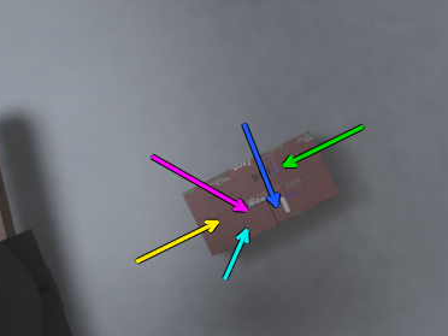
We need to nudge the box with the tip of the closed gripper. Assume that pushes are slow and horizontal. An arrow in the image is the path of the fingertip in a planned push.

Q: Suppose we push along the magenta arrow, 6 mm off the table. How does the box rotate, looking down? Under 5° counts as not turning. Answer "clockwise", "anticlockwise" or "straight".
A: anticlockwise
